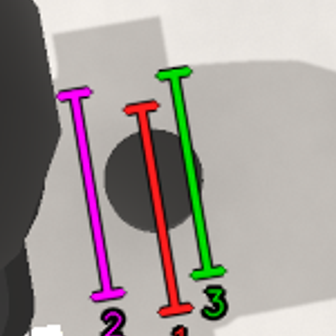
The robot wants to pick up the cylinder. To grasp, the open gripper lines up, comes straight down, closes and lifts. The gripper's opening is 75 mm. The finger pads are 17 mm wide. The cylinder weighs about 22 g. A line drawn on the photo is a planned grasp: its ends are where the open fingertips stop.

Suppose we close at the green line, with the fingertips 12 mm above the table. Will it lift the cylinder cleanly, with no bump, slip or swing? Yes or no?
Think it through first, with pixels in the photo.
Open fingertips: (173, 73) and (208, 273)
Way in: clear.
The fingers overlap it by 13 mm from their tips.
Width at the pads: 33 mm
Once gripped, the pads press on it about 15° from head-on.
Weight: about 22 g
Center of mass: (153, 182), 12 mm horizontally from the middle of where it's gripped
The pads can hold that.
Answer: Yes
